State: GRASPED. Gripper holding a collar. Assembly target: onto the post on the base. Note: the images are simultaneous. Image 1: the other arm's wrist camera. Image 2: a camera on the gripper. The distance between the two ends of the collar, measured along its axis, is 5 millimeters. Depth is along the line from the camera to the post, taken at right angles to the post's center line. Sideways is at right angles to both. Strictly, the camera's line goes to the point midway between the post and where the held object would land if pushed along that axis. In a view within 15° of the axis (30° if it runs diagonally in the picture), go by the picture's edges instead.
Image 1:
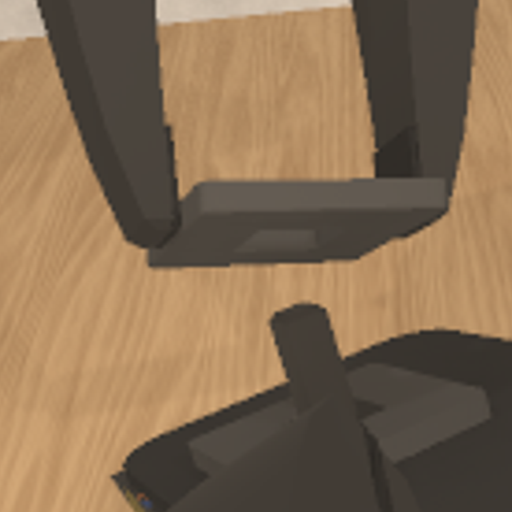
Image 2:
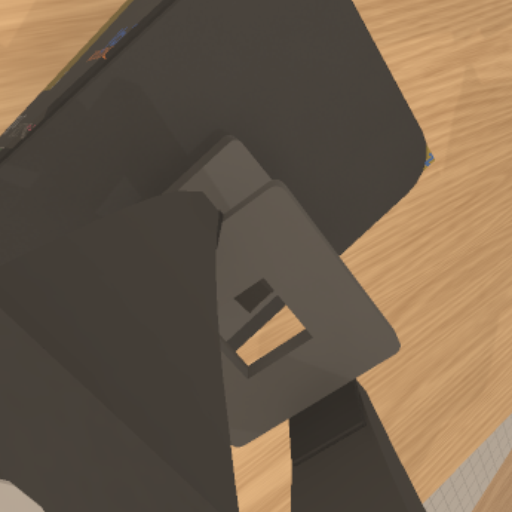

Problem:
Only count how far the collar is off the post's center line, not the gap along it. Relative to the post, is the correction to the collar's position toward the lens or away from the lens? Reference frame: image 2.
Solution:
Away from the lens
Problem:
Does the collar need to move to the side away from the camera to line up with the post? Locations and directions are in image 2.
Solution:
Yes
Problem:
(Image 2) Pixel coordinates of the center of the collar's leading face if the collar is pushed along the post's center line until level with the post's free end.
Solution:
x=236, y=292
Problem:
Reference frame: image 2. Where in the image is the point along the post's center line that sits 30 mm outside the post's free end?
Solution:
x=318, y=379
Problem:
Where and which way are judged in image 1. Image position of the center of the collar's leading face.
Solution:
x=289, y=240
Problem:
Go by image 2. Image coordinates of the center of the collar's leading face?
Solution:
x=255, y=318
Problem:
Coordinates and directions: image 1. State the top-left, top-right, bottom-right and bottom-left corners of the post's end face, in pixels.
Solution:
x=274, y=312, x=302, y=301, x=315, y=303, x=287, y=314
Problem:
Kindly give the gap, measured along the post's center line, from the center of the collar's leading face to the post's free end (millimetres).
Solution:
10.6 mm
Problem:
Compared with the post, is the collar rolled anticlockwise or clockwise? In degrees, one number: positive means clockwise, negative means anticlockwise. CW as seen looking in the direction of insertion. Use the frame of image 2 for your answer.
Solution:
2
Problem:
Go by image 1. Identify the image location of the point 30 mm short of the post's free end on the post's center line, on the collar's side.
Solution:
x=240, y=132
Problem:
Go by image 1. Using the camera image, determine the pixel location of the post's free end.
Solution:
x=294, y=308
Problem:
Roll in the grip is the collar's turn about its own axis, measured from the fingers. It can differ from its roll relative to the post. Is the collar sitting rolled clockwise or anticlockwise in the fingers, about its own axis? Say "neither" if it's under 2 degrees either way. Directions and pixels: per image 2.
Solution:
neither
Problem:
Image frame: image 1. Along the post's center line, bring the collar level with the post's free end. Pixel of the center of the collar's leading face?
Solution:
x=307, y=300
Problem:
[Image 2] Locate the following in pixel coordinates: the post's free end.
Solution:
x=254, y=294
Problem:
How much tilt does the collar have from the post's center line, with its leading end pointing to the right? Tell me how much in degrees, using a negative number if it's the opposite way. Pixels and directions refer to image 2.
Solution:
16
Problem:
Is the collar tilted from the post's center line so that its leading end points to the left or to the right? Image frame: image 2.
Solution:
right
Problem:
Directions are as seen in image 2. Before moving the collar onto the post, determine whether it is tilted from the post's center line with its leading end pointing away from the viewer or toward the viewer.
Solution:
away
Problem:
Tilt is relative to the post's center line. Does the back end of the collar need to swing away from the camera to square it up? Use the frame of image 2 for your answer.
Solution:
Yes
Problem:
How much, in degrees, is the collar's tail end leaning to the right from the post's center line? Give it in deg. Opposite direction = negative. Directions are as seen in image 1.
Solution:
11
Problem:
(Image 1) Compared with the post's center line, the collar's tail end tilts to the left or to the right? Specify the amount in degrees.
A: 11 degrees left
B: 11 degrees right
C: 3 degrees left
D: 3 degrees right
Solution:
B
